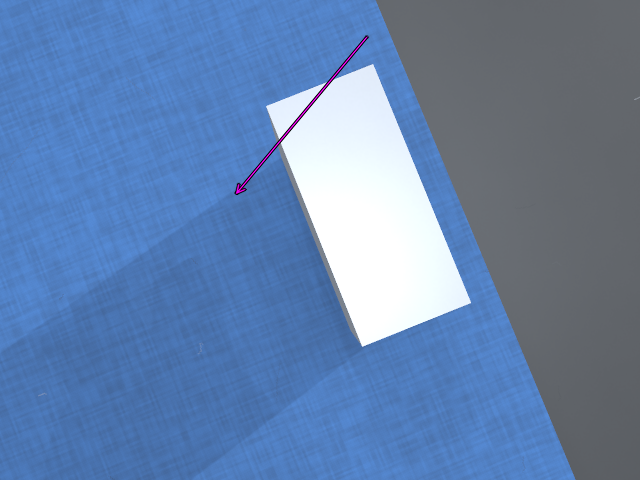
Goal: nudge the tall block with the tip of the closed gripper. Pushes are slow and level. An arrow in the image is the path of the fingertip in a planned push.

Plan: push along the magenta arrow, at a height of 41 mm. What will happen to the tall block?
It slides, and turns counterclockwise by about 50° (seen from above).
